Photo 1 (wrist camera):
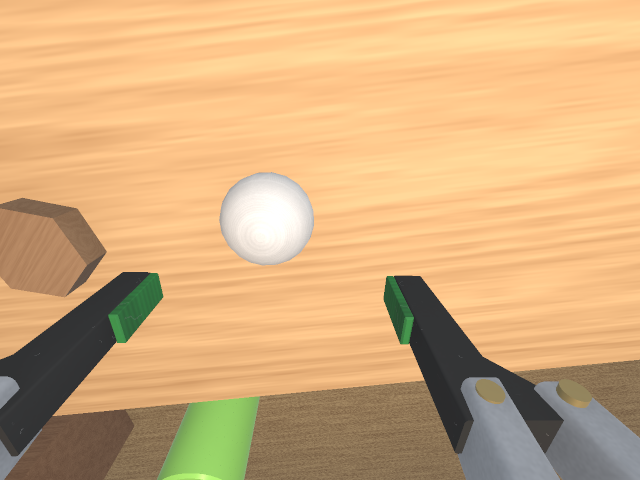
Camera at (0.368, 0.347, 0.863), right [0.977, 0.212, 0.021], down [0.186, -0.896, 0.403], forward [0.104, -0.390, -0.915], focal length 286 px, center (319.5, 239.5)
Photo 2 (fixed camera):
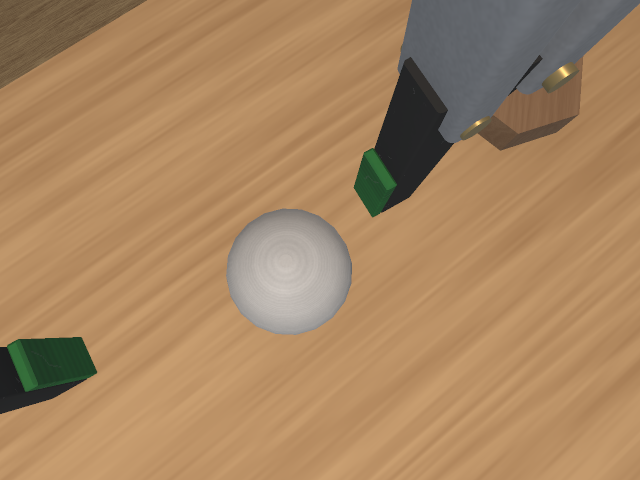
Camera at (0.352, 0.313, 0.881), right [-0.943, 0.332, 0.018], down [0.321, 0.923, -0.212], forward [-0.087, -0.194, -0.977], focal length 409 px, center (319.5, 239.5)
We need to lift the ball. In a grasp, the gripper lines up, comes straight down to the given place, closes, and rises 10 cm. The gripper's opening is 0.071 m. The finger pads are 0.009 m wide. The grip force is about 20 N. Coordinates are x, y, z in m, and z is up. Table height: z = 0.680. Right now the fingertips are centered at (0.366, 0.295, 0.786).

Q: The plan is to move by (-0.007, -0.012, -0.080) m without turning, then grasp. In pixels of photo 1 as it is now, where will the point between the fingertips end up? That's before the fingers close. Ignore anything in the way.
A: (276, 227)

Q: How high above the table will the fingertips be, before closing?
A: 0.025 m

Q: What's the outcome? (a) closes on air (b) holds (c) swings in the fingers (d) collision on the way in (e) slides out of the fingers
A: b

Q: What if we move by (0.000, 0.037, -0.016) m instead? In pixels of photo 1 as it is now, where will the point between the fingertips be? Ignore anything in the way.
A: (297, 163)

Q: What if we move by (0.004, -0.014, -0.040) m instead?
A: (289, 264)

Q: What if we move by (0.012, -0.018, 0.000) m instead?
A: (299, 335)

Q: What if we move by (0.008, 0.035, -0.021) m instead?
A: (321, 171)

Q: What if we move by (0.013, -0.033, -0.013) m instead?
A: (297, 341)

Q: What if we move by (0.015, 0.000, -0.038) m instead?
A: (319, 244)

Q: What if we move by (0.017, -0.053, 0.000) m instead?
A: (296, 403)

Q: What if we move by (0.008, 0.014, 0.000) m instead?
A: (308, 252)
